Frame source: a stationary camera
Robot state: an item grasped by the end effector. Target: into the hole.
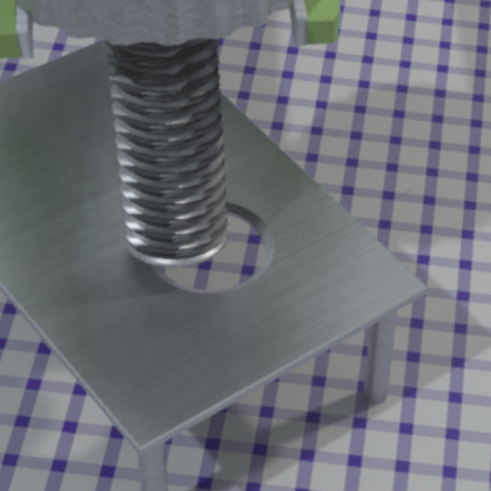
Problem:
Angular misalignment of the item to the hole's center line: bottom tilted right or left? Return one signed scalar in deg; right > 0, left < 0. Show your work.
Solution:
Bottom at (177, 241)
30 mm back along its center line: (166, 97)
If it were straight, that would be at (172, 123)
The difference has a component of 5.4 px left
At about 5.71 px/mm, that's 5.4 / 5.71 = 0.9 mm
Its rear end leans asin(0.9 / 30) = 2° that way, so its bottom points right
Final answer: 2
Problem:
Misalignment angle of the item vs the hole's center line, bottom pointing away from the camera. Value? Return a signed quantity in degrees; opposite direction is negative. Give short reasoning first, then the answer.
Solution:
If it were straight, the item would be seen about 44° from end-on
It's seen about 59° from end-on
Its rear end leans 59 - 44 = 15° away from the camera, so its bottom points towards the camera
Final answer: -15
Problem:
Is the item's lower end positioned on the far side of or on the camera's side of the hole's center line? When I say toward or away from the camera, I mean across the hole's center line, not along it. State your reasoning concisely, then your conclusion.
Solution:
Bottom at (177, 241), hole at (210, 245)
Gap along the axis ≈ 2.5 mm
Pushed straight in, it lands at (177, 250)
Its miss has a component of 4.8 px towards the camera
Scale that way ≈ 3.78 px/mm
Offset = 4.8 / 3.78 = 1.3 mm
Final answer: Camera's side
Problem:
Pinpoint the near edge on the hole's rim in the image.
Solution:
(211, 286)
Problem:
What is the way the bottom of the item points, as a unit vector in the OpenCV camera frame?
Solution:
[-0.02, 0.82, 0.58]
